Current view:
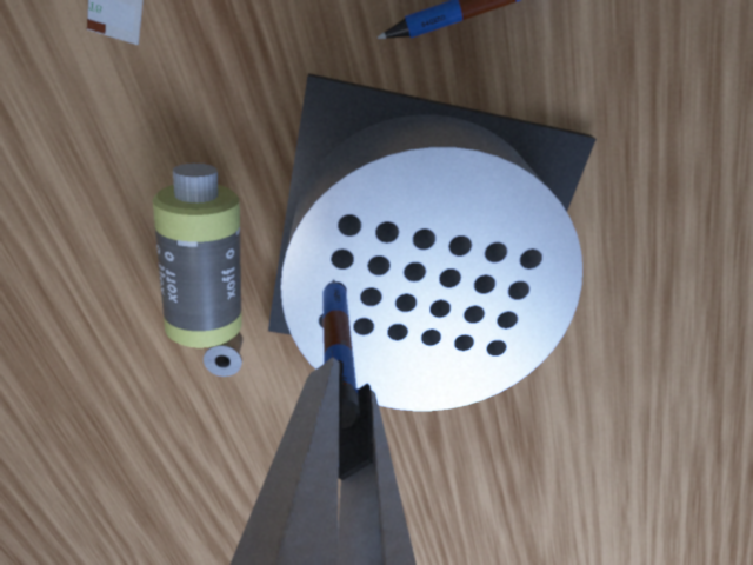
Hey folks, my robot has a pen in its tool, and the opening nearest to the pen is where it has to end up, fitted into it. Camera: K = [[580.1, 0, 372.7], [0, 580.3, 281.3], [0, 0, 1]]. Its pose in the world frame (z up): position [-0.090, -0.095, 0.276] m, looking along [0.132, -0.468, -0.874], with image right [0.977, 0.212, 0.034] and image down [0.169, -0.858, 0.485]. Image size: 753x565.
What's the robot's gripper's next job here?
Swing the pen's back end 3 degrees left and 6 degrees away from the camera, pivoting on its leading end. Move the pen 3.3 mm right and 3.4 mm toward the camera. Then slide it straight in.
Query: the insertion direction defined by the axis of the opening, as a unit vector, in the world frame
[0.00, 0.00, -1.00]
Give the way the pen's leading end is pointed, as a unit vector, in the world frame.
[-0.03, -0.11, -0.99]
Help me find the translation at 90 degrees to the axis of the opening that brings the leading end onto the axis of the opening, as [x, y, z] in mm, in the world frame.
[2.7, 3.9, 0.0]
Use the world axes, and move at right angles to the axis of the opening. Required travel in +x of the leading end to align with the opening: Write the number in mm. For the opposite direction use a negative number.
2.7
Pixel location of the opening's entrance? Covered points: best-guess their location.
(342, 259)
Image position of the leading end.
(333, 280)
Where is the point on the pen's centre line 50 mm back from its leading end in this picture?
(337, 341)
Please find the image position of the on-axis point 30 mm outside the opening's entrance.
(341, 295)
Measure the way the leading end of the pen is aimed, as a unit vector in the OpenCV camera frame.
[-0.09, -0.39, 0.91]
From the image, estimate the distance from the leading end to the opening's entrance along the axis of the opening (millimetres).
12.0 mm
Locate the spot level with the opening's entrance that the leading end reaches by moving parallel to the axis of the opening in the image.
(334, 266)
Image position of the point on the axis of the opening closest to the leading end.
(342, 272)
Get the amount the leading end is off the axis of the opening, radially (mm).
4.7 mm
